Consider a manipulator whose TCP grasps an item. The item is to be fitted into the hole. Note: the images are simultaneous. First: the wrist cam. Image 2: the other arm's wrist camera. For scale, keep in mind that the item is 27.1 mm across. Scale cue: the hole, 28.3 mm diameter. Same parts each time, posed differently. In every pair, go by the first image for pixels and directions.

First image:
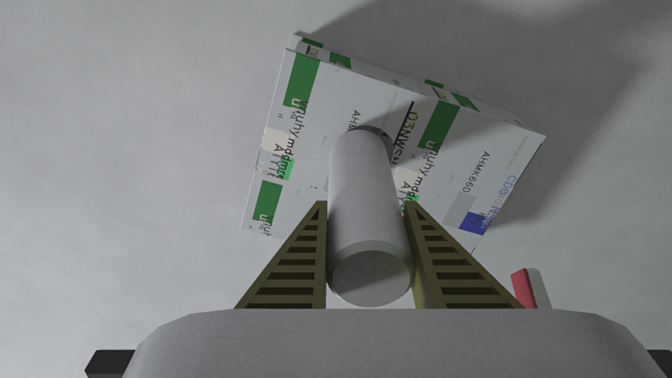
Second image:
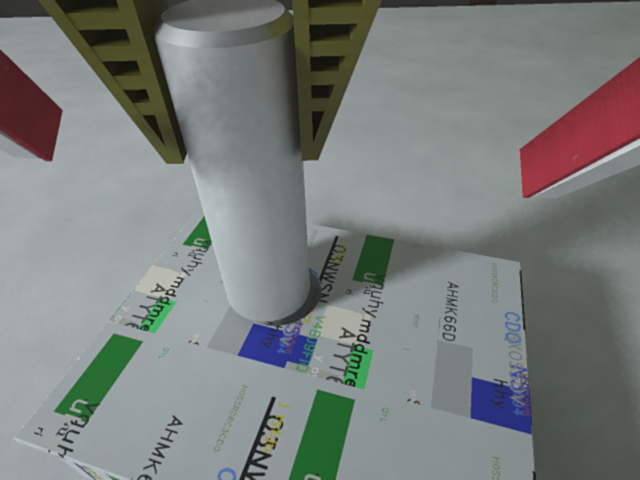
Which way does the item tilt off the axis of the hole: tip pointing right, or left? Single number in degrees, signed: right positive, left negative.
0

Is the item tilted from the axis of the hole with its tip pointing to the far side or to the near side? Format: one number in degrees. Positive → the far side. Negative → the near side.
-1
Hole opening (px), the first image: (364, 153)
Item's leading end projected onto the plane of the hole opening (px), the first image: (357, 154)
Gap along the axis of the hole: 0.6 mm

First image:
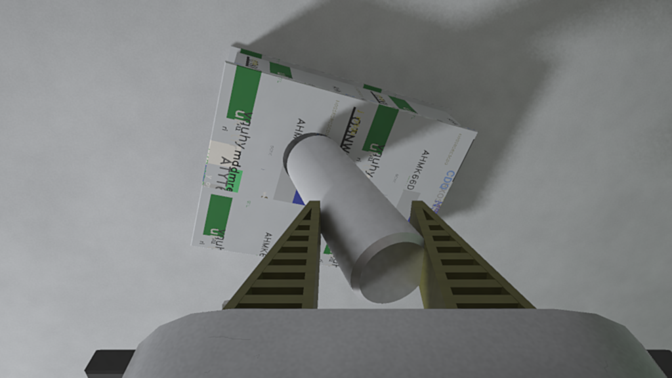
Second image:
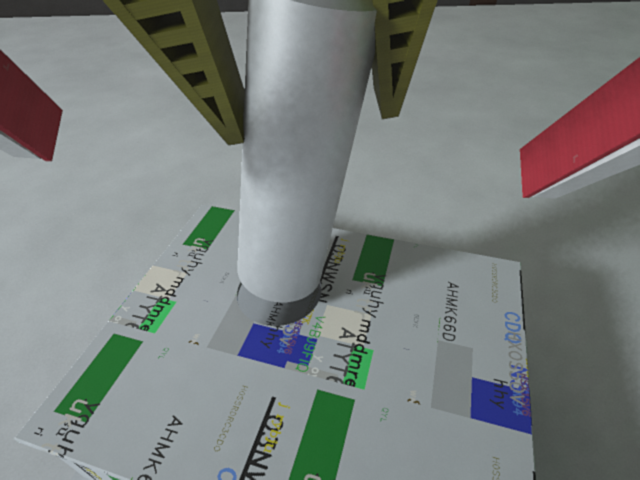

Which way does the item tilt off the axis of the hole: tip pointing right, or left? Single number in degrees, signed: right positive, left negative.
-11
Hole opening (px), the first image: (312, 159)
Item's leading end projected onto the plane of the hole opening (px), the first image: (312, 155)
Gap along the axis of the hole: 6.1 mm

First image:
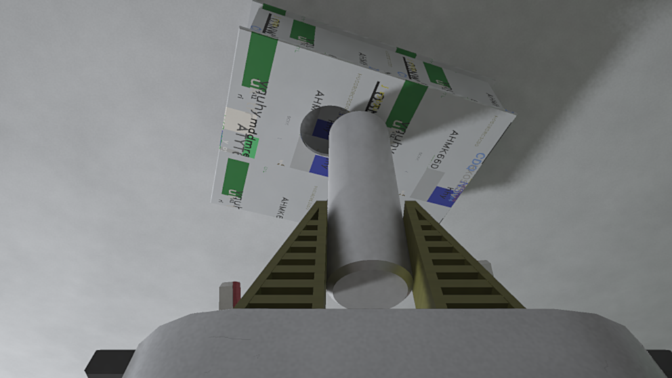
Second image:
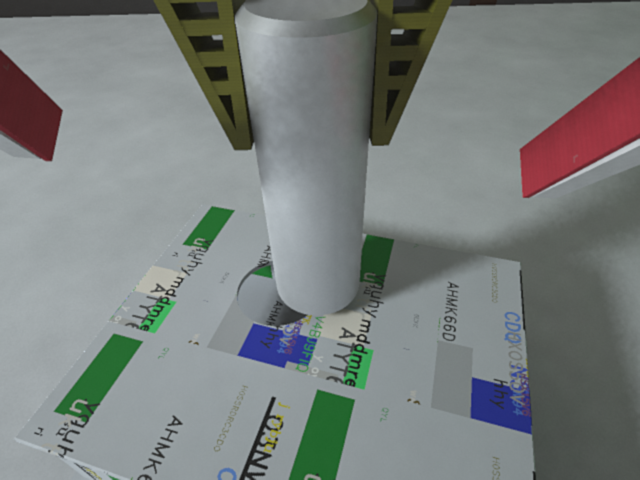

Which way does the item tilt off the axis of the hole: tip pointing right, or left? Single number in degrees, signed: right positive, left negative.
0

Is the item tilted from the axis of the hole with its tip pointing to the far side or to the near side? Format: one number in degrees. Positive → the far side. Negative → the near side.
-1
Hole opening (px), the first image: (330, 132)
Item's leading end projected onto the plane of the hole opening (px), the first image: (358, 131)
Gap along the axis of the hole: 1.9 mm
